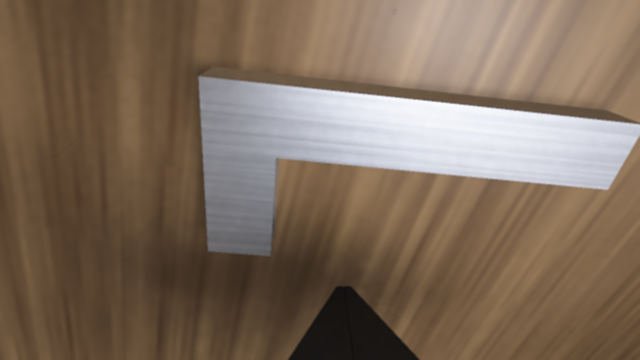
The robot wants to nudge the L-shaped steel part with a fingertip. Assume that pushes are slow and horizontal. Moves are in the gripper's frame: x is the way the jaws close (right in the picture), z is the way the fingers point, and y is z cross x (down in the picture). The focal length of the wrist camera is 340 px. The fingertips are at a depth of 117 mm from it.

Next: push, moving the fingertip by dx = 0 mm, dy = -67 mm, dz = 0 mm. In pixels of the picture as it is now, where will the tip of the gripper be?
(353, 93)

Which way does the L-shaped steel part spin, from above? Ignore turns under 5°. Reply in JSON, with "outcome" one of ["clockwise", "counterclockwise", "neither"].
{"outcome": "clockwise"}

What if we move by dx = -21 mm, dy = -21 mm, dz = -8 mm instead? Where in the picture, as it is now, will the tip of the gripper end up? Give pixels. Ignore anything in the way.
(276, 257)

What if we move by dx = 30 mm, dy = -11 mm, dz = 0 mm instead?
(436, 265)
